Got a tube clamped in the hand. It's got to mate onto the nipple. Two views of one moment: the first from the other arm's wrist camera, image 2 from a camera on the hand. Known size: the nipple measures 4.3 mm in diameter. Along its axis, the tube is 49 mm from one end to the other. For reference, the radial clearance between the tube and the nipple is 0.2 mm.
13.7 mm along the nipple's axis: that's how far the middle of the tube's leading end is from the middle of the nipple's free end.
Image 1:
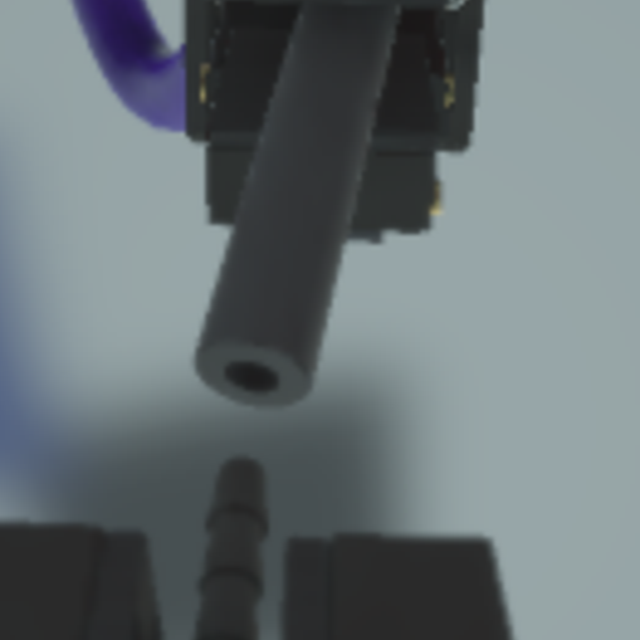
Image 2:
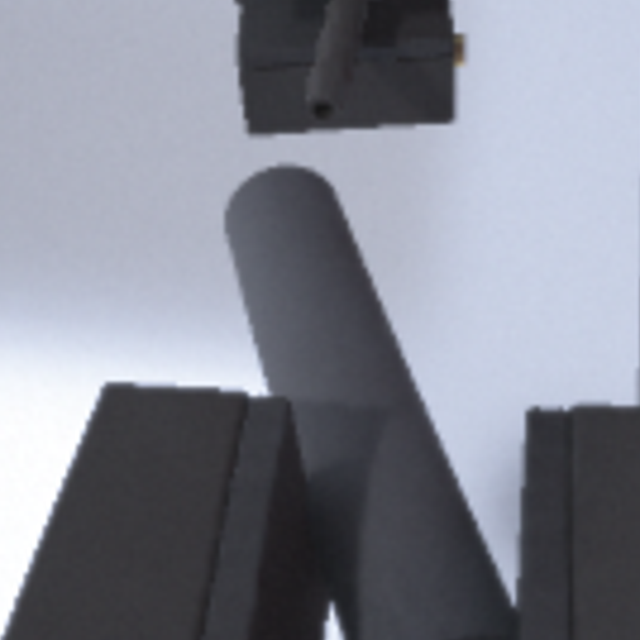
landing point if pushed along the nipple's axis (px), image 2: (306, 112)
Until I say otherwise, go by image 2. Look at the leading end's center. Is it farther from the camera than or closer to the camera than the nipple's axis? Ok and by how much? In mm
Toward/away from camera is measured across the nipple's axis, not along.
0.6 mm farther
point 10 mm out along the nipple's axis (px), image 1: (251, 389)
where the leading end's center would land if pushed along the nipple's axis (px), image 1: (239, 490)
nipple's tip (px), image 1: (242, 474)
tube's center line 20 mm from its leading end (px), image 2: (332, 364)
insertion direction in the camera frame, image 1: [0.00, 0.63, -0.78]
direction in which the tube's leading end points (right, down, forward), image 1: [-0.17, 0.85, -0.50]
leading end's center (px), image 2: (281, 214)
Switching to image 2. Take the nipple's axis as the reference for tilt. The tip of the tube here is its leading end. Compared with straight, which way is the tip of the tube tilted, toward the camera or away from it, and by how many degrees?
Away from the camera, 15°
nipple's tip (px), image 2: (322, 110)
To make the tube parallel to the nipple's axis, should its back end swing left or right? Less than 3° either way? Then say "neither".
left
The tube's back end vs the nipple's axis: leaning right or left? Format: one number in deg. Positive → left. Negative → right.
-17
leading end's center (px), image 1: (251, 376)
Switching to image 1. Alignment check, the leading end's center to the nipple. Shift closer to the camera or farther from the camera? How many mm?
1.6 mm closer
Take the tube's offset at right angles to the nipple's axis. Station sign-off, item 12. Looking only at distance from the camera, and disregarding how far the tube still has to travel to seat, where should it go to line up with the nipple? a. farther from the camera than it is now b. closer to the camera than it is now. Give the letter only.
b
